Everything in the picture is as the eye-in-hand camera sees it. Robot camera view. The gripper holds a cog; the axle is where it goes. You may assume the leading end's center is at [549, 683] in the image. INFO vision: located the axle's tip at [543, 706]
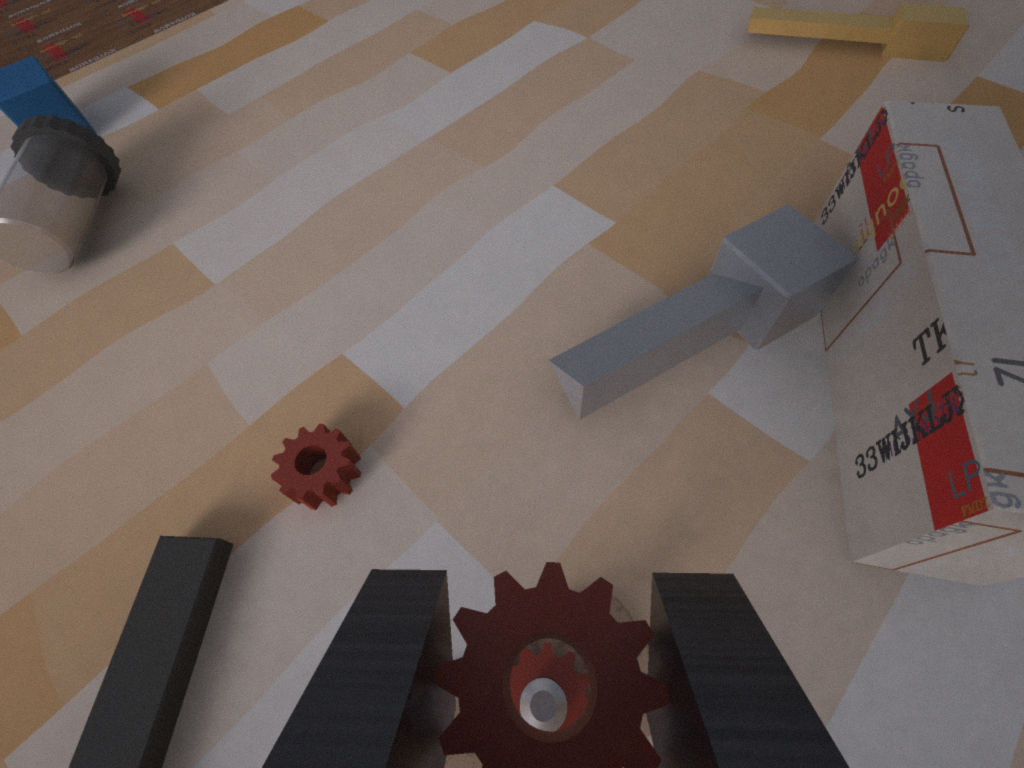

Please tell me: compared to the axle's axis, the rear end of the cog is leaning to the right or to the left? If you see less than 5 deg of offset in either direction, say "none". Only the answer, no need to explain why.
none
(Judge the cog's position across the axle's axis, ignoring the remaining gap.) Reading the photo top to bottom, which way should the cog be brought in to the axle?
Toward the bottom
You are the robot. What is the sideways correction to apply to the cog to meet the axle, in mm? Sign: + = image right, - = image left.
-1.3 mm
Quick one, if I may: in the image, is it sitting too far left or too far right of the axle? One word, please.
right
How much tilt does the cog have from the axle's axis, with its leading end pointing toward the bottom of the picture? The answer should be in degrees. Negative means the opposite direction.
0
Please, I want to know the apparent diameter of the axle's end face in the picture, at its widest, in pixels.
32
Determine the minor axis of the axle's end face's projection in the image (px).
26
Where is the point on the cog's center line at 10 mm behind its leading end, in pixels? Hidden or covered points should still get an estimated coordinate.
[549, 684]
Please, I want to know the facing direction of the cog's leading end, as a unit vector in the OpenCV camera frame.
[0.06, 0.50, 0.86]
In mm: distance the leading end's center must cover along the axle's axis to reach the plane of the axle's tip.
Unclear when looking along the axis: probably 37 to 49 mm. A look from the side would help.
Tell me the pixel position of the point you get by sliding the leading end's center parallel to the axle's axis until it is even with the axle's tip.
[549, 680]
